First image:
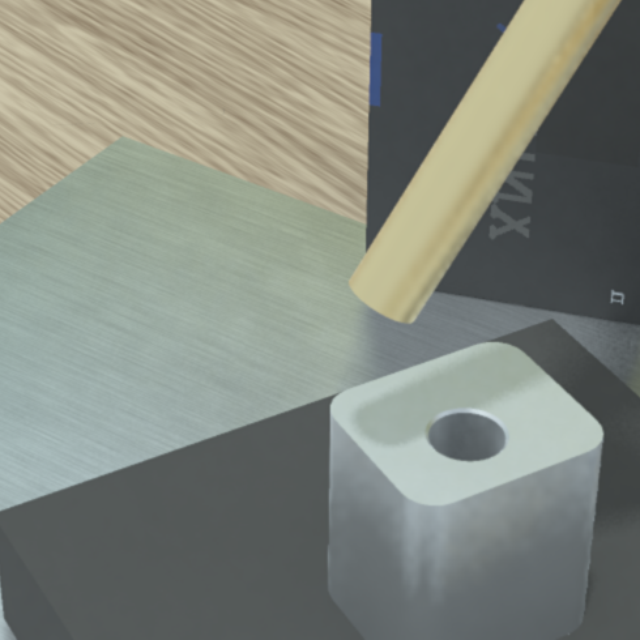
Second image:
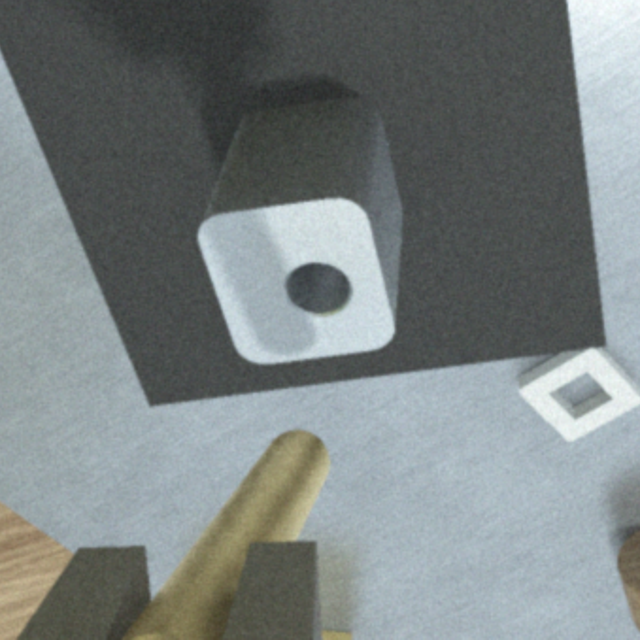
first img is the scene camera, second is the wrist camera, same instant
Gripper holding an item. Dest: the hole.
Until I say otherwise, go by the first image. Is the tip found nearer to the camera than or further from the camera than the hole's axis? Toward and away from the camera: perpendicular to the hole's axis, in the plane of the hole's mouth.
Nearer

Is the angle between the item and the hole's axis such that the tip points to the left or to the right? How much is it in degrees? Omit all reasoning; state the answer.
Left, 29°

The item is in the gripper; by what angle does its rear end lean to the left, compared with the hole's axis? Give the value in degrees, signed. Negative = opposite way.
-29

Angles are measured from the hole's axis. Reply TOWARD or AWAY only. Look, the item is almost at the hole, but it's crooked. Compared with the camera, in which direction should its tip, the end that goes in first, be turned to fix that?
AWAY

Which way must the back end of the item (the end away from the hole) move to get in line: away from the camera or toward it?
Toward it
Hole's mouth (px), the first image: [467, 434]
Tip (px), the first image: [381, 300]
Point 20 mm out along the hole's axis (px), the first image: [472, 341]
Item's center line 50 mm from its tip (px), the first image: [548, 38]
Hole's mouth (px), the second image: [317, 290]
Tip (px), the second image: [296, 463]
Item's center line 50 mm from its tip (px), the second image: [235, 563]
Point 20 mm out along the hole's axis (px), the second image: [305, 356]
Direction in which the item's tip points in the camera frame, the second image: [-0.02, 0.05, 1.00]
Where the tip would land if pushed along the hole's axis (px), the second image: [316, 349]
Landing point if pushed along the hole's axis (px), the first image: [377, 449]
